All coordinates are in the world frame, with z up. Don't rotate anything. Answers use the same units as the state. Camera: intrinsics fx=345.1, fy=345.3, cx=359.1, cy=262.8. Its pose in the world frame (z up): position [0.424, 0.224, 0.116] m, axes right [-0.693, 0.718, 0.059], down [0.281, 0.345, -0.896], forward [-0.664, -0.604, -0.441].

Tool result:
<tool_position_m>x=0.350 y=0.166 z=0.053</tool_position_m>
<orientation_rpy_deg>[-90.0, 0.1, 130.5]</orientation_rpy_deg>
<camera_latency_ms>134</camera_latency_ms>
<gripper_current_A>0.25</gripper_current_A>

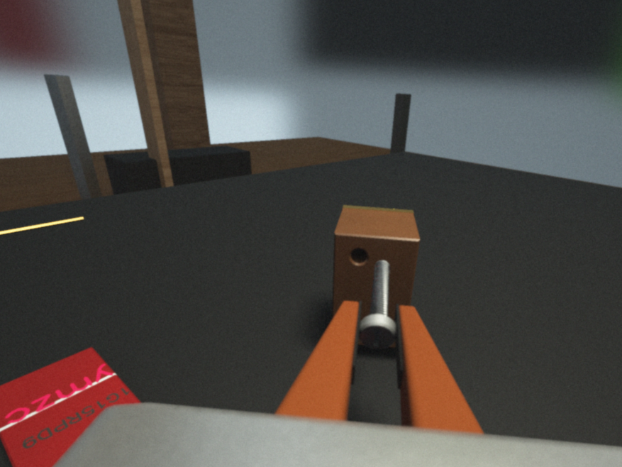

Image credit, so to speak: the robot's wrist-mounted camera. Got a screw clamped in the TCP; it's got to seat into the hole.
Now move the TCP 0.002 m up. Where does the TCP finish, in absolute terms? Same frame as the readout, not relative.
x=0.350 y=0.166 z=0.055

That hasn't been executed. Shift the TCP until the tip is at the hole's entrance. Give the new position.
x=0.349 y=0.152 z=0.051

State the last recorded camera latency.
134 ms
